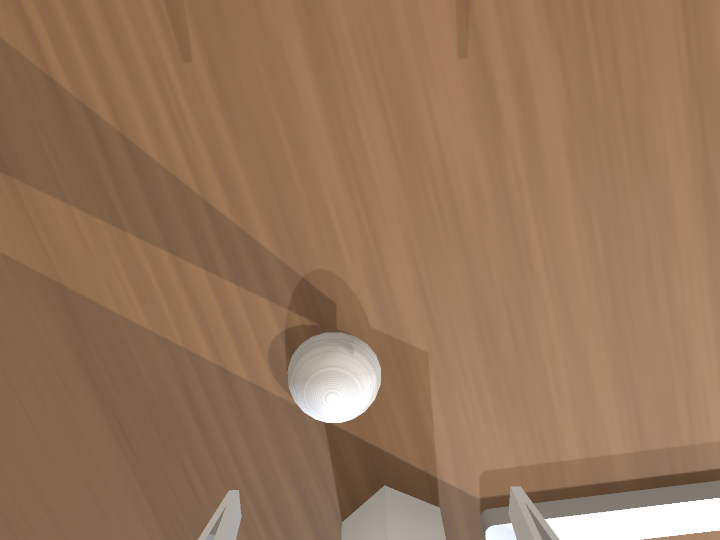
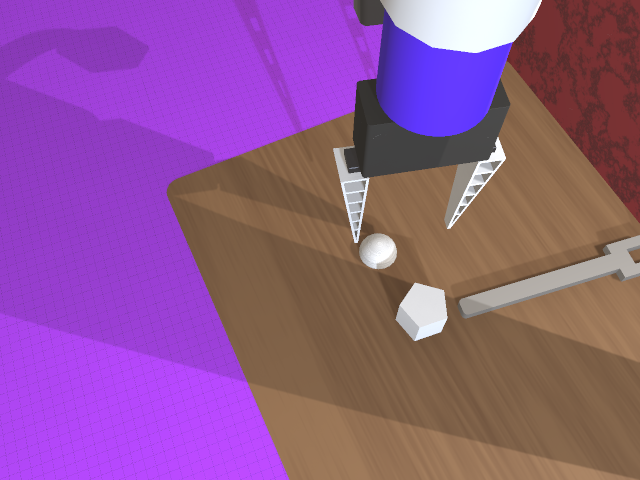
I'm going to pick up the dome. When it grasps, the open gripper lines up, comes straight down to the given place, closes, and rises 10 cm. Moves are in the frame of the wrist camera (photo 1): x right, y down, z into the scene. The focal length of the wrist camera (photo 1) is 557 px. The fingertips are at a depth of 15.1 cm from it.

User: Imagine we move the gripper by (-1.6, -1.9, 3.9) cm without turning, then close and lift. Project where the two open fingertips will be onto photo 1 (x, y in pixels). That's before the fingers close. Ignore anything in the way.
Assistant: (218, 400) and (432, 397)

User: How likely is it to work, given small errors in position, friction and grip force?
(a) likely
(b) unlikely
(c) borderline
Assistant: c

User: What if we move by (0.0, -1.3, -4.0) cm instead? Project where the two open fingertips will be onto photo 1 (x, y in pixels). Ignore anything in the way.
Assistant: (197, 524) and (563, 520)
